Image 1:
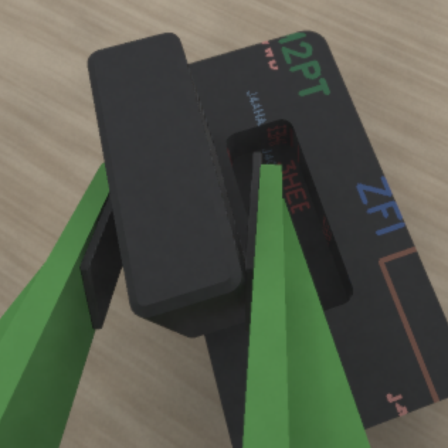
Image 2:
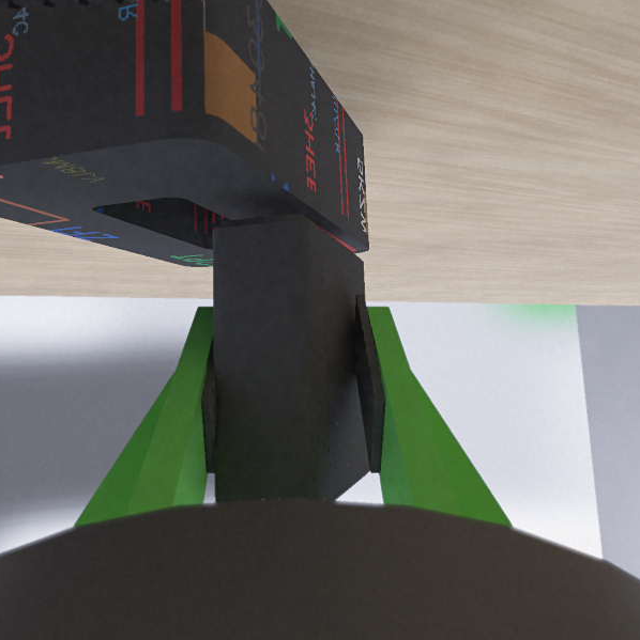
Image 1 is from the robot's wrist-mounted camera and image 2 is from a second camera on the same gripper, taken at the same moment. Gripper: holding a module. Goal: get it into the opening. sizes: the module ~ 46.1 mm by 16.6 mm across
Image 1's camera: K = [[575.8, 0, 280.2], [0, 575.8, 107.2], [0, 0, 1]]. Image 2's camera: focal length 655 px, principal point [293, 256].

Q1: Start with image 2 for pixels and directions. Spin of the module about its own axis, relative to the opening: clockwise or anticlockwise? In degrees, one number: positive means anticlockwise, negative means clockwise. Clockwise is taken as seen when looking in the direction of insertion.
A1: -1
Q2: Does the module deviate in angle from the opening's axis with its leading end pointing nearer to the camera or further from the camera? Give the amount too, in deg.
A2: 0°
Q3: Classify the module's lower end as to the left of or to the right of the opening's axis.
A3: right
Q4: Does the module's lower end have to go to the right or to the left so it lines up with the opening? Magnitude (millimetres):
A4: 19.5 mm left
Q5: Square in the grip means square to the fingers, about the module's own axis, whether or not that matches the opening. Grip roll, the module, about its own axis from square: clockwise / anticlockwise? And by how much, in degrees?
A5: 17° anticlockwise
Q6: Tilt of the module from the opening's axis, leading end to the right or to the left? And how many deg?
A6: 0°
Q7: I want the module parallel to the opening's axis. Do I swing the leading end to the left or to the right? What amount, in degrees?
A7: 0°
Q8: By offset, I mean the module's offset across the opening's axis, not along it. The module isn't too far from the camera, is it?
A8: No, it isn't.
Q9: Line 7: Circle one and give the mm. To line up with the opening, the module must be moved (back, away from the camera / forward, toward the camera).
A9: Back, away from the camera, 5.7 mm
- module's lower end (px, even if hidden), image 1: [198, 226]
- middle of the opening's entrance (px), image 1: [285, 212]
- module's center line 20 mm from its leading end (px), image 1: [183, 201]
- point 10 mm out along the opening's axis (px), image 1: [284, 200]
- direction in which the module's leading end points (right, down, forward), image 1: [0.02, 0.43, 0.90]
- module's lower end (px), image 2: [298, 241]
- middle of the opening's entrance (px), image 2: [197, 228]
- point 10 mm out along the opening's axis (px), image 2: [197, 278]
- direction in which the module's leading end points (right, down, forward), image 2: [-0.03, -0.99, 0.17]
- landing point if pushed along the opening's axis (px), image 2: [297, 219]
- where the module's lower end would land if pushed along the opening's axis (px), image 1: [201, 230]
